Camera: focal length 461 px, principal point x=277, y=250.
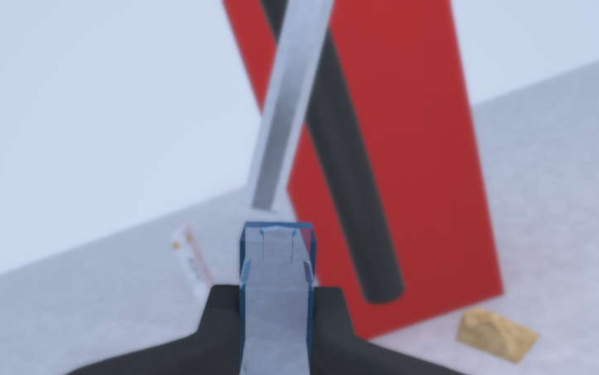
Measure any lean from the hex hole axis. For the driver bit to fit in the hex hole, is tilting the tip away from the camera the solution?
Yes
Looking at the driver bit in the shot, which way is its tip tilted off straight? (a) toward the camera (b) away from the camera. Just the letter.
a
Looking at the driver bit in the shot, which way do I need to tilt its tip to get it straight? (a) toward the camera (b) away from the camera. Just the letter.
b
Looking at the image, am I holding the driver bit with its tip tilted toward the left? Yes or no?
Yes
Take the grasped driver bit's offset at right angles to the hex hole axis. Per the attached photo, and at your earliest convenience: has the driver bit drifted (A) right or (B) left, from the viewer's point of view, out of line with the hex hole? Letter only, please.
B
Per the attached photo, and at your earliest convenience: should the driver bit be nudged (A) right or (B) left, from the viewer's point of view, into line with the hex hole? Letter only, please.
A
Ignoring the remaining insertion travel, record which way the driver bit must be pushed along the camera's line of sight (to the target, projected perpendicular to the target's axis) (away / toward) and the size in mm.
Away, 20 mm
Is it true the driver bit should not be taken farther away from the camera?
No
